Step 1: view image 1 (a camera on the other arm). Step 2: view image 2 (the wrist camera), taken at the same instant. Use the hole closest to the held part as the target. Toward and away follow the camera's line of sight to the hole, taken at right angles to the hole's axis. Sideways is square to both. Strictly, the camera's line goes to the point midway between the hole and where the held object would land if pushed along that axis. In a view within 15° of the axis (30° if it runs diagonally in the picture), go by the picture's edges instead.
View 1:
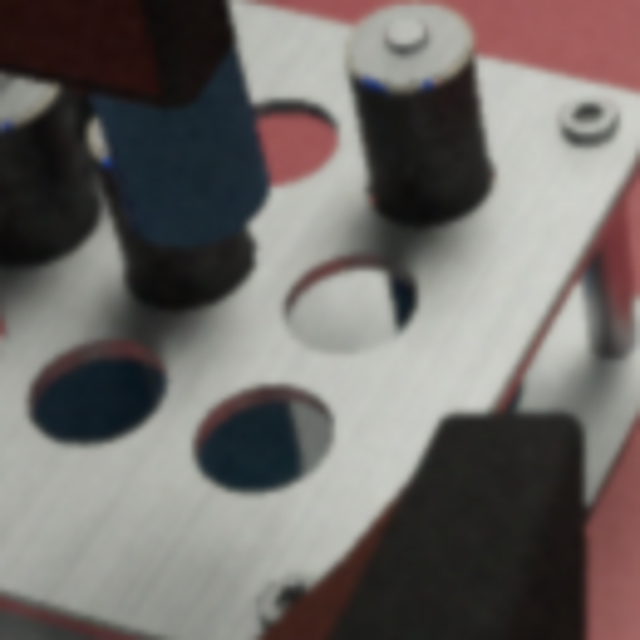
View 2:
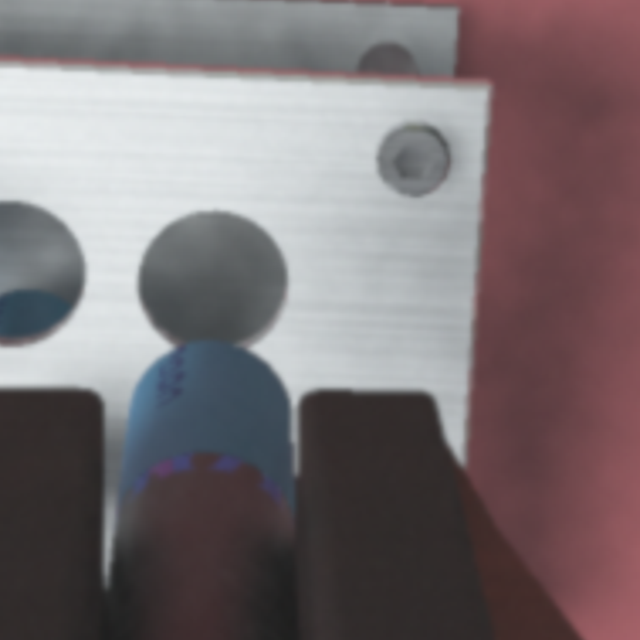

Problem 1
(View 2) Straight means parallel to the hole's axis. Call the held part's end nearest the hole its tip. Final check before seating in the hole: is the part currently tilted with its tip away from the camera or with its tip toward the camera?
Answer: It is tilted with its tip 1.7° toward the camera.

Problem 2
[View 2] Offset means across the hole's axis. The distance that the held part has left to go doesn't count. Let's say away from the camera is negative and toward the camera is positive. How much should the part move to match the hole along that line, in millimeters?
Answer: +0.7 mm
